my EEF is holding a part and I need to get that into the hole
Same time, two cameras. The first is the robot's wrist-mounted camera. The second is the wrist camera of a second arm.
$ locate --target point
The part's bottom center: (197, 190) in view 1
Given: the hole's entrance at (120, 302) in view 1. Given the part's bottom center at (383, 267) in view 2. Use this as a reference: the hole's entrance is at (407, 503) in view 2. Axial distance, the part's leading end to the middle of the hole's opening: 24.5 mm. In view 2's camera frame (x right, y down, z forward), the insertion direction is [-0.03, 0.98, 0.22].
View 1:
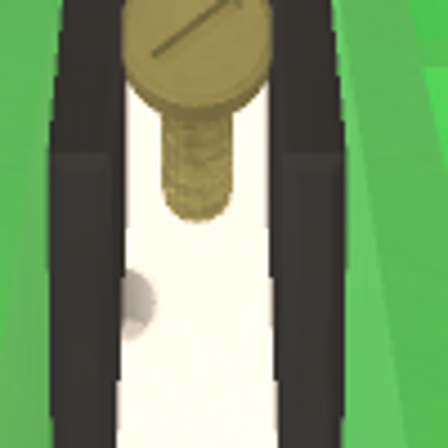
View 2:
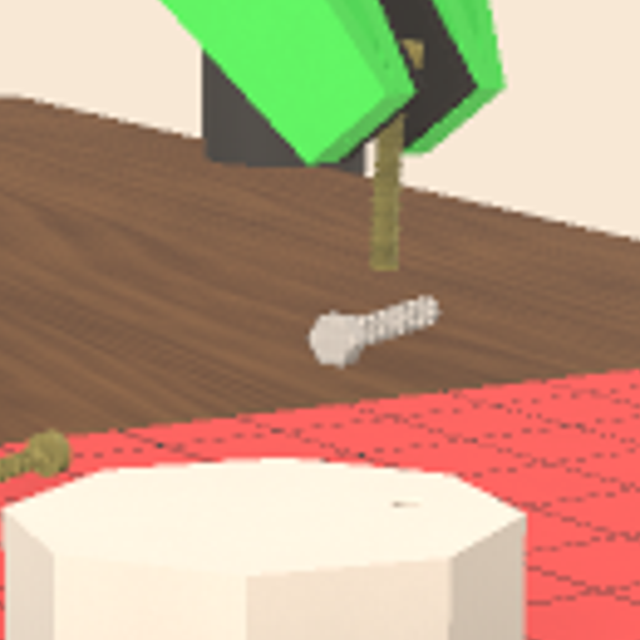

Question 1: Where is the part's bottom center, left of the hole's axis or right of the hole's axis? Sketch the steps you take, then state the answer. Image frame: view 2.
Bottom at (383, 267), hole at (407, 503)
Gap along the axis ≈ 24.5 mm
Pushed straight in, it lands at (382, 509)
Its miss has a component of 24.9 px left
Scale that way ≈ 9.93 px/mm
Offset = 24.9 / 9.93 = 2.5 mm
=> left

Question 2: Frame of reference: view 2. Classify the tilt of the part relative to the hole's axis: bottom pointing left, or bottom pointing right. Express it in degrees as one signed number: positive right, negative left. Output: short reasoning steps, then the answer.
Bottom at (383, 267)
10 mm back along its center line: (388, 166)
If it were straight, that would be at (384, 166)
The difference has a component of 3.4 px right
At about 10.29 px/mm, that's 3.4 / 10.29 = 0.3 mm
Its top leans asin(0.3 / 10) = 2° that way, so its bottom points left
=> -2

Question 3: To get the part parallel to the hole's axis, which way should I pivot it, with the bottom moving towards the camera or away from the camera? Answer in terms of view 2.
towards

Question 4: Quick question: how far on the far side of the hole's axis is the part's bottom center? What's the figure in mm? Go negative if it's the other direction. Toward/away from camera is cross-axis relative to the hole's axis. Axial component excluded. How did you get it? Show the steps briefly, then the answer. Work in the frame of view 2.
Bottom at (383, 267), hole at (407, 503)
Gap along the axis ≈ 24.5 mm
Pushed straight in, it lands at (382, 509)
Its miss has a component of 6.5 px towards the camera
Scale that way ≈ 2.22 px/mm
Offset = 6.5 / 2.22 = 2.9 mm
=> -2.9
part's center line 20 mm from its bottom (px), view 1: (197, 47)
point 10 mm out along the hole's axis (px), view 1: (114, 260)
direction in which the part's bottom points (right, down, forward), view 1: [0.00, 0.31, 0.95]
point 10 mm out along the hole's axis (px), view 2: (408, 406)
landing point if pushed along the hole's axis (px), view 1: (199, 301)

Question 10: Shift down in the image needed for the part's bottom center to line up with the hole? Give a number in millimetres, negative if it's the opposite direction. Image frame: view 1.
0.0

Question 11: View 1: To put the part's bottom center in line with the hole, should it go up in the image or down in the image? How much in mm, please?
0.0 mm
